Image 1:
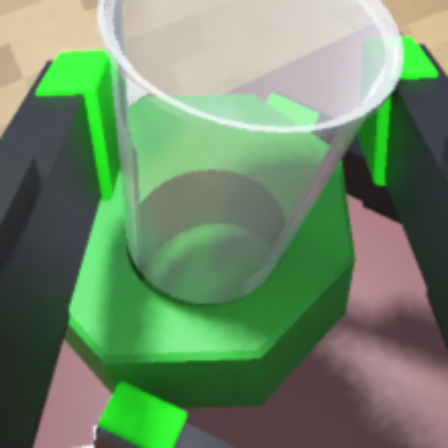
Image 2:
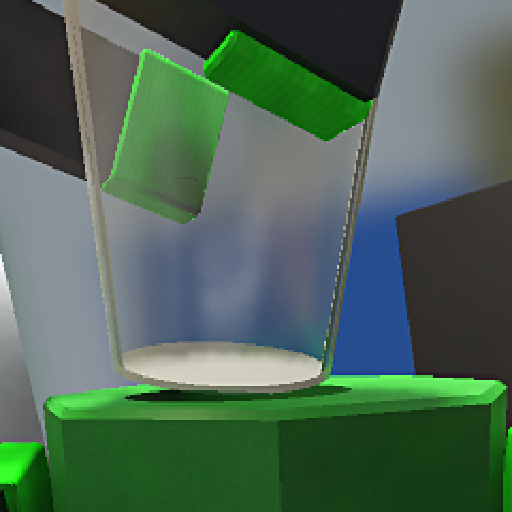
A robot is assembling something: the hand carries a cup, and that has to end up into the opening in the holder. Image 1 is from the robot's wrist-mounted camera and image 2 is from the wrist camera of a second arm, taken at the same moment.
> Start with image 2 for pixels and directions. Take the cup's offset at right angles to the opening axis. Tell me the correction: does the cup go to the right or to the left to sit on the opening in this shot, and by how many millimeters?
To the right, 2.8 millimeters
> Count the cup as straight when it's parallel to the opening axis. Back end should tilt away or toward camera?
away
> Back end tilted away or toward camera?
toward
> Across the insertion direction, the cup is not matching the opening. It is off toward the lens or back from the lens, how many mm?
Toward the lens, 1.0 mm.
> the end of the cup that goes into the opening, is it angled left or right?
left
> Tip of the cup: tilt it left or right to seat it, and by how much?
Right by 4.3°
